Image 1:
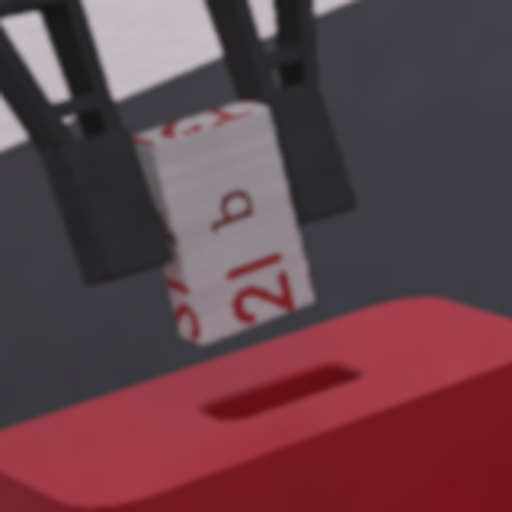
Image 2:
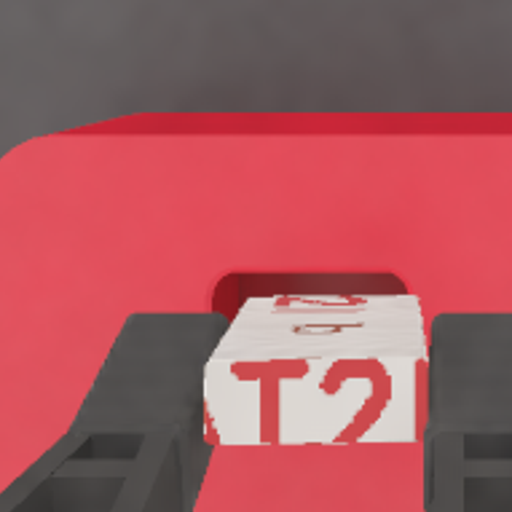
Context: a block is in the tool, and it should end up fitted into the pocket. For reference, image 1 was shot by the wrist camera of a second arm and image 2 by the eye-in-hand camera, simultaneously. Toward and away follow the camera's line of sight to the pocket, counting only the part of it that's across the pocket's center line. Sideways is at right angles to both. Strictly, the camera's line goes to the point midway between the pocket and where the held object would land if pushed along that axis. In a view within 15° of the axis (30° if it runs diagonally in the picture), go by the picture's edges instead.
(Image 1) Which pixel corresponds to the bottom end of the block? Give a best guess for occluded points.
(248, 317)
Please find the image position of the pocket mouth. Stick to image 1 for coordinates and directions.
(283, 390)
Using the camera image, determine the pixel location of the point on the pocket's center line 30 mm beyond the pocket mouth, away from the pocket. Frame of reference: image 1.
(240, 174)
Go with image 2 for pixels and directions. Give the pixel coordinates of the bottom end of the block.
(332, 329)
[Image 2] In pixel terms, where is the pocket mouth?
(309, 321)
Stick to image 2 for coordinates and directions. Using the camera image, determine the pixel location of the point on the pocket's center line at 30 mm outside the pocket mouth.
(262, 405)
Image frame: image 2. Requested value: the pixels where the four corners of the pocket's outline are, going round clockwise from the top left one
(211, 272), (408, 272), (408, 371), (210, 371)
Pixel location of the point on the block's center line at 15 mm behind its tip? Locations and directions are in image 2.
(324, 364)
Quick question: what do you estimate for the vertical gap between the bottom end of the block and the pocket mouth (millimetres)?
11.7 mm
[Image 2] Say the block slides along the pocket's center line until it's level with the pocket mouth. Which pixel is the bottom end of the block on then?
(345, 303)
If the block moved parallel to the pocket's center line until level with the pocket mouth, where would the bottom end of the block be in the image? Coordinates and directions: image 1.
(265, 401)
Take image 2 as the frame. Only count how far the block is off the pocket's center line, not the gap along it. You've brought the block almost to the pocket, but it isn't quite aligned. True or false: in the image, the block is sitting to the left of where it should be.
False
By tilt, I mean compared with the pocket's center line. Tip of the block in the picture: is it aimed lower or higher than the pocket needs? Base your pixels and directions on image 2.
lower
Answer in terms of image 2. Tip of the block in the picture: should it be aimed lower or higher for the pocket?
higher
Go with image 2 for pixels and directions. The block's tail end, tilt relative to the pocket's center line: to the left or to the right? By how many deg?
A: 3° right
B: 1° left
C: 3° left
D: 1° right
A
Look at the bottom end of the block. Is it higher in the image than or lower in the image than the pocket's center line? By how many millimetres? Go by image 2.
higher, 1.8 mm
